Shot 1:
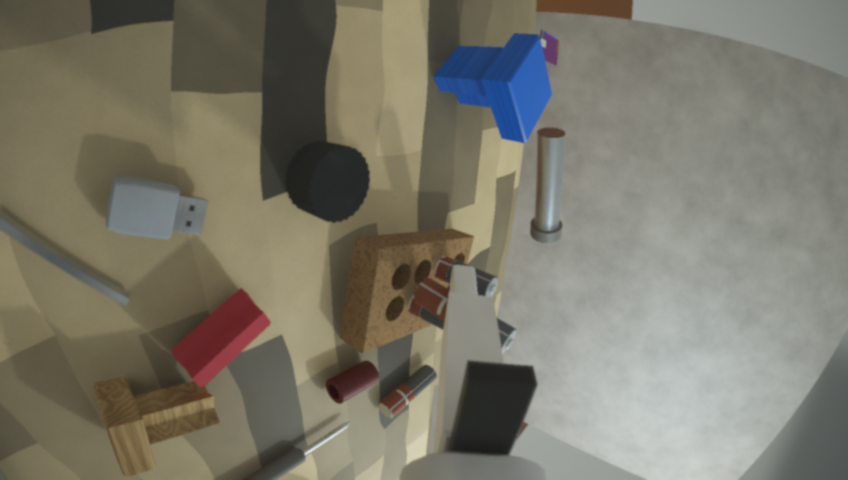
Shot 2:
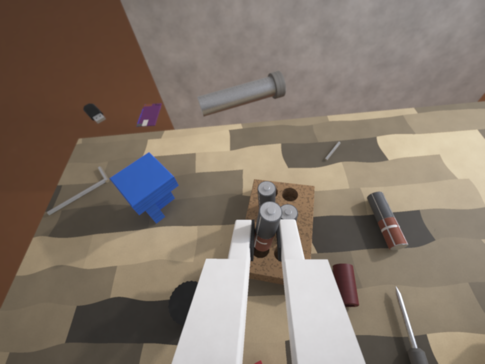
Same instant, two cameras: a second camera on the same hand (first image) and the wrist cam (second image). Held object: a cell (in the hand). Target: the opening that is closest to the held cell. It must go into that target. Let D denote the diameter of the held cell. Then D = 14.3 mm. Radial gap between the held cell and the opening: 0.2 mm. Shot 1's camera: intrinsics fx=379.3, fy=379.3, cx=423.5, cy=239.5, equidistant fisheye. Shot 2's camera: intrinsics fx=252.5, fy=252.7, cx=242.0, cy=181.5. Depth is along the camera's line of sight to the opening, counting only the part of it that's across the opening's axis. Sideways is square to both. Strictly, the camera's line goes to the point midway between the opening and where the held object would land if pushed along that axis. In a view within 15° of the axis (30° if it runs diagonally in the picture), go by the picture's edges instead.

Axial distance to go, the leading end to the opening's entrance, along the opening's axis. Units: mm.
14.2 mm
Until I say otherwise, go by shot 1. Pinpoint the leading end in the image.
(422, 290)
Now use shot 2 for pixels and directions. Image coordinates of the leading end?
(262, 242)
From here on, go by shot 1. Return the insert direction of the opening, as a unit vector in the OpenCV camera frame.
[-0.77, -0.30, 0.56]
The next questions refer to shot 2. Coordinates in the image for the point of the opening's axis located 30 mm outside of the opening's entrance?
(259, 234)
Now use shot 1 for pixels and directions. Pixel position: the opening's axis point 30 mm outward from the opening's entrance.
(448, 299)
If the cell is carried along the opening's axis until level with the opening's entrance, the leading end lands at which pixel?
(401, 279)
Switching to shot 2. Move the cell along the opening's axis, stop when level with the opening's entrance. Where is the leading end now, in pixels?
(262, 248)
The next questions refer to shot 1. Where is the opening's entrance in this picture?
(401, 276)
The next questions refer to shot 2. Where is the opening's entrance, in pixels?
(260, 249)
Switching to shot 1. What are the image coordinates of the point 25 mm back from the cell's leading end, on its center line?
(463, 315)
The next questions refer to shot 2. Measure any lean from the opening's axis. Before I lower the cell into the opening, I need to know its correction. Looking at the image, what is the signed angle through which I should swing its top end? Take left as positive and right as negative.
7.4°
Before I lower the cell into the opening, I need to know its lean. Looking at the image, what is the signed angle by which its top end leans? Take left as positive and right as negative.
-7.4°
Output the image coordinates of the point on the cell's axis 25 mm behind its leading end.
(265, 228)
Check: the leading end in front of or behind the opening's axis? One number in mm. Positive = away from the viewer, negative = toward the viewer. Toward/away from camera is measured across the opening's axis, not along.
0.1
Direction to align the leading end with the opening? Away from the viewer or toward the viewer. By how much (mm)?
0.1 mm toward
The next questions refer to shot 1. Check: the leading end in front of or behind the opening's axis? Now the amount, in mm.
1.1 mm behind
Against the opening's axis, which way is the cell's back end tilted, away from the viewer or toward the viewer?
Away
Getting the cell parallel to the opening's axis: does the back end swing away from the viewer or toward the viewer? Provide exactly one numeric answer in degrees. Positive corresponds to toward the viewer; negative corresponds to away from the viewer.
4.7
